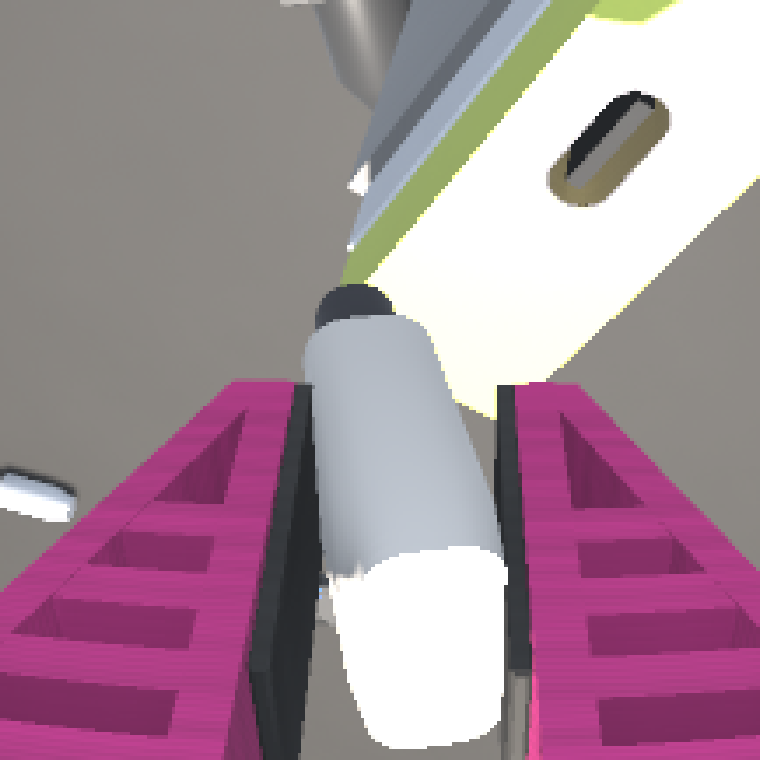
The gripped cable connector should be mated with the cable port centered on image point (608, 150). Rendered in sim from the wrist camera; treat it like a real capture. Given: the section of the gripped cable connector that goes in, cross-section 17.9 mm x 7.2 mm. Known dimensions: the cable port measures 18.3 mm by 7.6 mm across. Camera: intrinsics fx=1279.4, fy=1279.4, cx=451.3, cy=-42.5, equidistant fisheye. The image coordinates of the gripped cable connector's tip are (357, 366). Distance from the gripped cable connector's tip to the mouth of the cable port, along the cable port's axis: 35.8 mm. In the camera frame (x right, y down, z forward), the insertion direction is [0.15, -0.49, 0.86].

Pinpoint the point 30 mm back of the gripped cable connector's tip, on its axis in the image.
(413, 577)

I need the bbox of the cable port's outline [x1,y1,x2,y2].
[548, 91, 670, 205]

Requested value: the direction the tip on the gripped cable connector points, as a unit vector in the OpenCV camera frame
[-0.20, -0.23, 0.95]

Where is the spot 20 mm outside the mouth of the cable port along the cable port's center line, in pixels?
(596, 273)

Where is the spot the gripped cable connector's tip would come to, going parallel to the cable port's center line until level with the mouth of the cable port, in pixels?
(424, 134)

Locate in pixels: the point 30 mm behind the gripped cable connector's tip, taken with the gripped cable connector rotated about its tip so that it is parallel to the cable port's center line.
(276, 644)

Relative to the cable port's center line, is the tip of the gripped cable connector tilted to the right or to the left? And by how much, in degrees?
Left, 18°

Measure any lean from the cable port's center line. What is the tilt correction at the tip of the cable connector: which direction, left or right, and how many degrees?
Right, 18°

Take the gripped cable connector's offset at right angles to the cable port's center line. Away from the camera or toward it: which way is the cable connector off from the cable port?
away

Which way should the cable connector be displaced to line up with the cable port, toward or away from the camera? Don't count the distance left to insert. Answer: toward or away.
toward

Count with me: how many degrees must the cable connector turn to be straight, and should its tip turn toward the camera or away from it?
19 degrees, toward the camera.

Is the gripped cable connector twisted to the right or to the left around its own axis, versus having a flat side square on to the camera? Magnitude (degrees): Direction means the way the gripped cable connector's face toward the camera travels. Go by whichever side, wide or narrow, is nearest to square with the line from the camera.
Right, 10°

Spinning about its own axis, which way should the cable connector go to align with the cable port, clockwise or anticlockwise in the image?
It should go clockwise.

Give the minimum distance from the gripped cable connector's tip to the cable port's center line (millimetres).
20.8 mm
